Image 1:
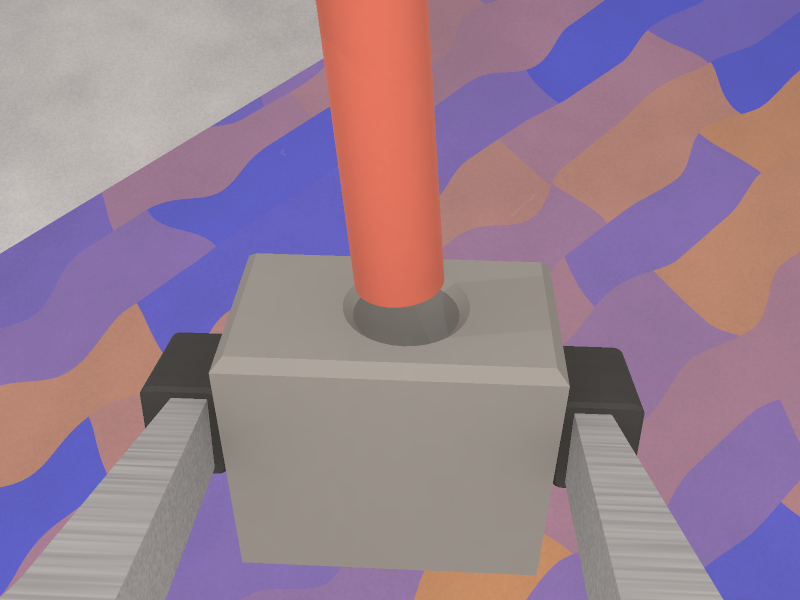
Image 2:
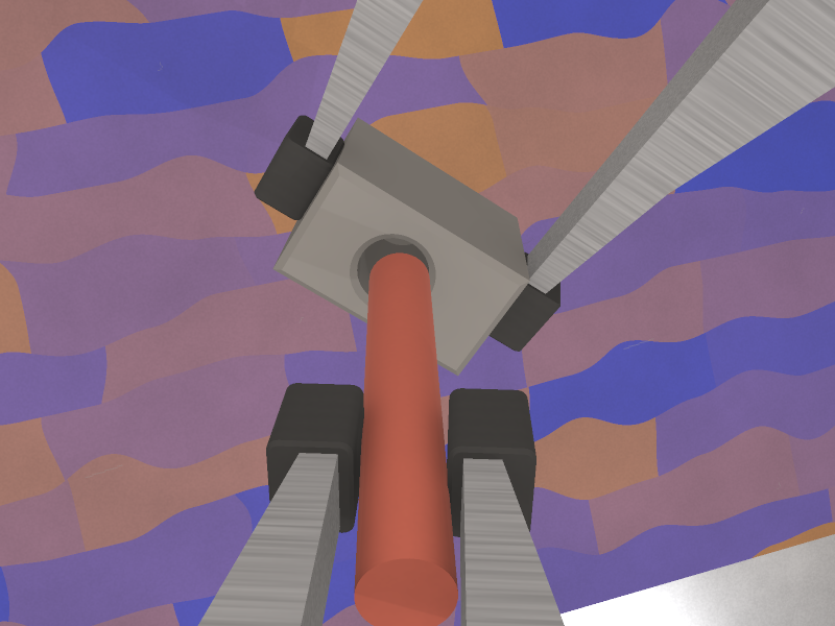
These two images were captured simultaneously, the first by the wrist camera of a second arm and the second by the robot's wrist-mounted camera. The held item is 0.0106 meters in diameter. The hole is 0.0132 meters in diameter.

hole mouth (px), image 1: (406, 305)
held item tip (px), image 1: (399, 280)
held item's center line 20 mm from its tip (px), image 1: (384, 123)
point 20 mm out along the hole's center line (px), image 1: (408, 158)
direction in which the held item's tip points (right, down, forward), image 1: [0.08, 0.81, 0.59]
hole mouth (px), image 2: (392, 274)
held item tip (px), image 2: (399, 280)
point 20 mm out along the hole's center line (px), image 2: (384, 322)
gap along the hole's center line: 4.8 mm
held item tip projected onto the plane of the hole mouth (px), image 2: (401, 270)
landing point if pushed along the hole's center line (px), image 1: (399, 312)
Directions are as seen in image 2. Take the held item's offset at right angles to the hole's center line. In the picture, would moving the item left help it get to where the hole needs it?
Yes
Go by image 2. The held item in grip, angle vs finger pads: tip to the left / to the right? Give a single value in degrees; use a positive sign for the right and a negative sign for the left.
-4
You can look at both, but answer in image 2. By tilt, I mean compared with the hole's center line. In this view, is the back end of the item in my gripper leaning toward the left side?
No
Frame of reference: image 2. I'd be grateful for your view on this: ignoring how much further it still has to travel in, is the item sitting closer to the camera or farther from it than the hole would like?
closer
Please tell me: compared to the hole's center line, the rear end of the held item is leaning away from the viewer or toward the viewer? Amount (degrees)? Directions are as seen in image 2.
3 degrees away
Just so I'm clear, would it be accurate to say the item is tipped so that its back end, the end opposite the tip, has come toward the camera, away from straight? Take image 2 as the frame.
No
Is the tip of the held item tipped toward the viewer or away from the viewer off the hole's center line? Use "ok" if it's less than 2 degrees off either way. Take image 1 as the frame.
ok
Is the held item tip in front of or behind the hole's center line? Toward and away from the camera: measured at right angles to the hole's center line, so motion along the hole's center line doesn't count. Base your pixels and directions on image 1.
in front
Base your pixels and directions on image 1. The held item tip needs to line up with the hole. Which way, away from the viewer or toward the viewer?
away
